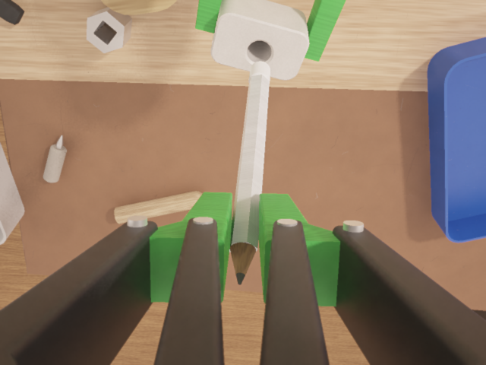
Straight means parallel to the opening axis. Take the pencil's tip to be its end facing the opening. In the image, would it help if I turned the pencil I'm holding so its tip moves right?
No
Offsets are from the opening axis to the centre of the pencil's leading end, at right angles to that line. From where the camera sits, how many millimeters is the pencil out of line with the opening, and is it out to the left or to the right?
1 mm, to the right
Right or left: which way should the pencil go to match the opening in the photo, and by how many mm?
Left, 1 mm
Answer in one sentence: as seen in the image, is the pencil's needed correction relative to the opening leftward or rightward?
Its needed correction is leftward.
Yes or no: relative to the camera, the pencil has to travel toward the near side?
No
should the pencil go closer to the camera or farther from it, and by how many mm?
farther from the camera, 2 mm
